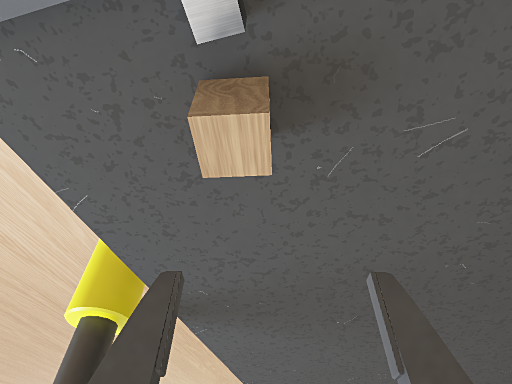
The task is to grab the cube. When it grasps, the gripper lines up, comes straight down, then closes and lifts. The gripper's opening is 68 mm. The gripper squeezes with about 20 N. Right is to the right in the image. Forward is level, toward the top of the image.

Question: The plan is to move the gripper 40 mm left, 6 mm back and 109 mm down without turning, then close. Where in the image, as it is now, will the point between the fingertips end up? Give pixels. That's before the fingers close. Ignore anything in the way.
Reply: (206, 126)

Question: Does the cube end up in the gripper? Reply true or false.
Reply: false

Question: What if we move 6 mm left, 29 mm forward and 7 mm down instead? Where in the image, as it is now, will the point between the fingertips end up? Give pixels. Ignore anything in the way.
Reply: (261, 209)

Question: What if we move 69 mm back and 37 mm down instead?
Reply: (268, 279)

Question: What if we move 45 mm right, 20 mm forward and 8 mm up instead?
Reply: (426, 266)

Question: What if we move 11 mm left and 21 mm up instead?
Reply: (243, 332)

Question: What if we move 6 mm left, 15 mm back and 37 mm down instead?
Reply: (258, 223)

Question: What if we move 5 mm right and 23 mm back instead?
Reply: (284, 303)

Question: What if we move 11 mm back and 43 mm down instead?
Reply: (271, 209)

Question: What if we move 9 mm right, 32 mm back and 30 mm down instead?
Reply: (288, 255)
